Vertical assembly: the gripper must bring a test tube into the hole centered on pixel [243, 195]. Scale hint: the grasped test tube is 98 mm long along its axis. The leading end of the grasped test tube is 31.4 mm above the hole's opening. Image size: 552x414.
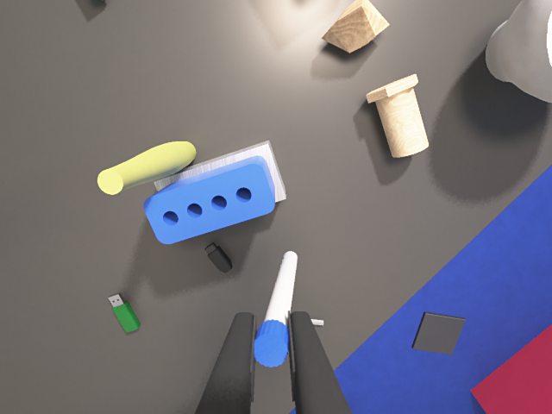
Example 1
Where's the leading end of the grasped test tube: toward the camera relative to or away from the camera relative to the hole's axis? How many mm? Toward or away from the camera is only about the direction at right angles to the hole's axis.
27.8 mm away
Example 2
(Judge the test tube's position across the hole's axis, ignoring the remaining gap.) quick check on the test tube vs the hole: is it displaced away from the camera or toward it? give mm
away from the camera, 27.8 mm
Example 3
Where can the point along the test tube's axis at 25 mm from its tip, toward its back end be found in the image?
[287, 271]
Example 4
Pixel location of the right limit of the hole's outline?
[251, 195]
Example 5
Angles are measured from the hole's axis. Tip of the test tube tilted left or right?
Right
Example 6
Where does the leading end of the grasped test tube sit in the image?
[290, 257]
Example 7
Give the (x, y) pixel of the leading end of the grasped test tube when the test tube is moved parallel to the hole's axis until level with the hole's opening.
[288, 238]
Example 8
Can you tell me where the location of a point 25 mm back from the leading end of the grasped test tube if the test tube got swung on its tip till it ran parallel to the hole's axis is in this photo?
[292, 278]
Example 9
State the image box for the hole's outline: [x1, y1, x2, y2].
[235, 187, 251, 202]
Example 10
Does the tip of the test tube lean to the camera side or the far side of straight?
It leans to the far side, by 8°.
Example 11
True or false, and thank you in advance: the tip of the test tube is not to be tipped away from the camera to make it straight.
True
